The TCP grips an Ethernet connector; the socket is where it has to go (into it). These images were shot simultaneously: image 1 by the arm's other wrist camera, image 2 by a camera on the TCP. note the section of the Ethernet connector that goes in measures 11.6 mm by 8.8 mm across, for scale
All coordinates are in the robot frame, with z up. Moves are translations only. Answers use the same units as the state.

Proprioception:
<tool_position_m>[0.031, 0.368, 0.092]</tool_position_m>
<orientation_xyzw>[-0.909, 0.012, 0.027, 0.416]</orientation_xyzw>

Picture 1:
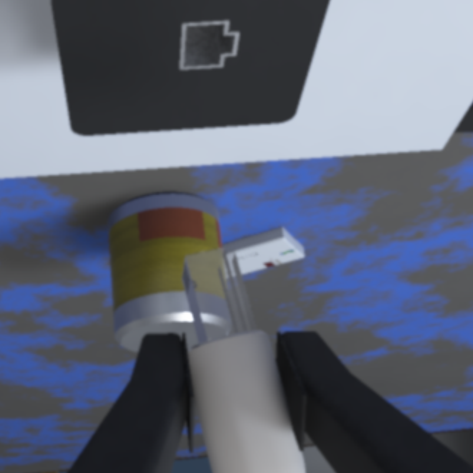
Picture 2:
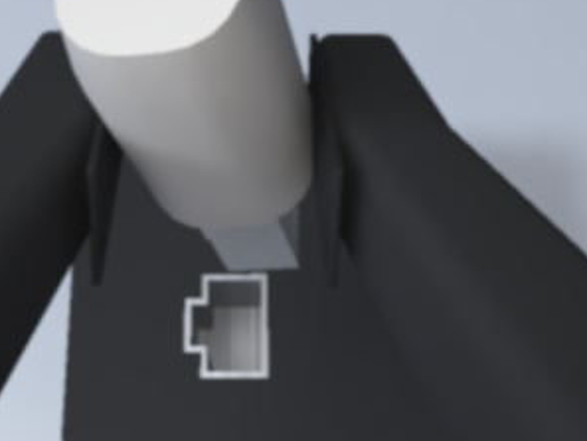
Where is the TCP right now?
[0.031, 0.368, 0.092]

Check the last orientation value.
[-0.909, 0.012, 0.027, 0.416]
